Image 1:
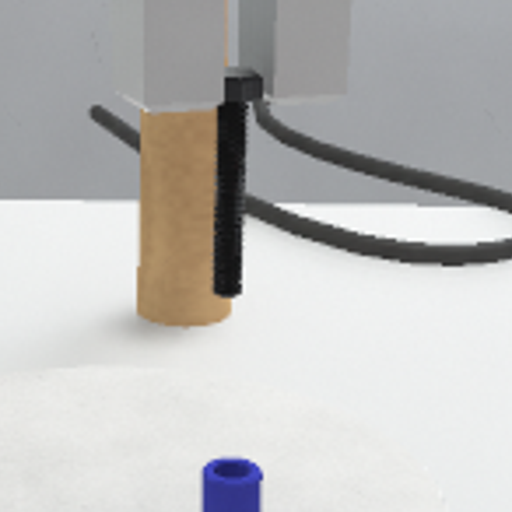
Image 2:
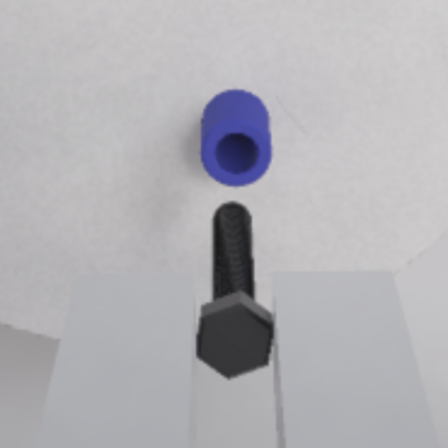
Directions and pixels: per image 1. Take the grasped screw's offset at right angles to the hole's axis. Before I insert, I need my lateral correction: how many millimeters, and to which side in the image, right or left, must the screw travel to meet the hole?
1 mm, right

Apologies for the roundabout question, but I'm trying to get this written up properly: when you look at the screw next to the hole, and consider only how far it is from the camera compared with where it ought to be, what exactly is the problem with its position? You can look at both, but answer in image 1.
It's too far from the camera

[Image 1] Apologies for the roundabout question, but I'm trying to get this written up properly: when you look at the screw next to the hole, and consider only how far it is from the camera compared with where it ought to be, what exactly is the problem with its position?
It's too far from the camera
